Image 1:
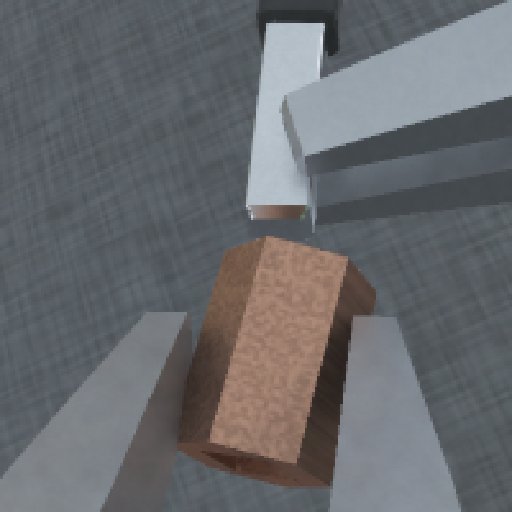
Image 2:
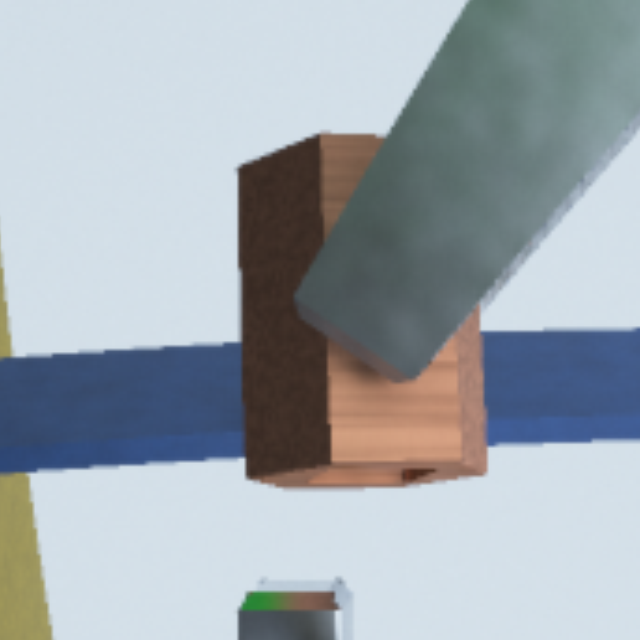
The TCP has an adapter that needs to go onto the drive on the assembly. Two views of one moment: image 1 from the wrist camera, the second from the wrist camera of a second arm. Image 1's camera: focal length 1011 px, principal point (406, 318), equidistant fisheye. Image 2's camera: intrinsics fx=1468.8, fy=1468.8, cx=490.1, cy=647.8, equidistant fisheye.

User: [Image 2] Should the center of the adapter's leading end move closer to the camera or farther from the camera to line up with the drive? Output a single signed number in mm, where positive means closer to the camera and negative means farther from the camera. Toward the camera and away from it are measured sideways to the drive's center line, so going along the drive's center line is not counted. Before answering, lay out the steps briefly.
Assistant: Image 2: leading end at (369, 477), drive at (295, 585)
Image 1: leading end at (301, 270), drive at (279, 229)
Let g be the gap along the axis, d the offset away from image 2's camera, and s the offset to the right in image 2
s ≈ 8.8 mm
In image 2 it looks 12.2 mm out along the axis: 0.99 g + 0.16 d = 12.2
In image 1 it looks 4.6 mm across the axis (right is positive): -0.97 d - 0.25 s = 4.6
Solving: g = 13.5 mm, d = -7.0 mm
Final answer: -7.0
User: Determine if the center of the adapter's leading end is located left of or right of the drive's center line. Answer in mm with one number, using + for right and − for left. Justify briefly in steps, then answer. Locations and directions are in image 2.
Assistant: Leading end at (369, 477), drive at (295, 585)
Gap along the axis ≈ 13.5 mm
Pushed straight on, it lands at (370, 593)
Its miss has a component of 74.6 px right
Scale that way ≈ 8.44 px/mm
Offset = 74.6 / 8.44 = 8.8 mm
Final answer: 8.8
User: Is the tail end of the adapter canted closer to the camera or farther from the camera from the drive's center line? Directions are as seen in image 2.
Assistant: farther
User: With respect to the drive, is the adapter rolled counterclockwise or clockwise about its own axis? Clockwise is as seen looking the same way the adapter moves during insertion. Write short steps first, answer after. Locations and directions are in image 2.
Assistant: Across its leading end, its midline runs from (253, 479) to (480, 475)
Matched to the drive, that would run from (253, 484) to (486, 470)
So it's rolled about 19° counterclockwise
Final answer: counterclockwise
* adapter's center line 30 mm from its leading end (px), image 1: (259, 427)
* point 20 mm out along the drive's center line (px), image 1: (272, 323)
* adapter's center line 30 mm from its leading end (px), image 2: (359, 225)
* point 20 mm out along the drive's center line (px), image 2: (292, 419)
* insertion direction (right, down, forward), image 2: [0.00, 0.98, 0.20]
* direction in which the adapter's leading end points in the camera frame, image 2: [0.05, 1.00, 0.01]
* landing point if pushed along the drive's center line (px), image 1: (306, 206)
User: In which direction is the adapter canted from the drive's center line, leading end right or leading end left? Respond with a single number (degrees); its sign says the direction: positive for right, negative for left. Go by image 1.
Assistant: 11
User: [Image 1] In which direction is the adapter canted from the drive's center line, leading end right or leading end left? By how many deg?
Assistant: right, 11°
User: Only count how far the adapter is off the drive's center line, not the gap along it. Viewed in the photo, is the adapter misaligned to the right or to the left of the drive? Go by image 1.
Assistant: Right
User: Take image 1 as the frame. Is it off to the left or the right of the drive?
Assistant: right
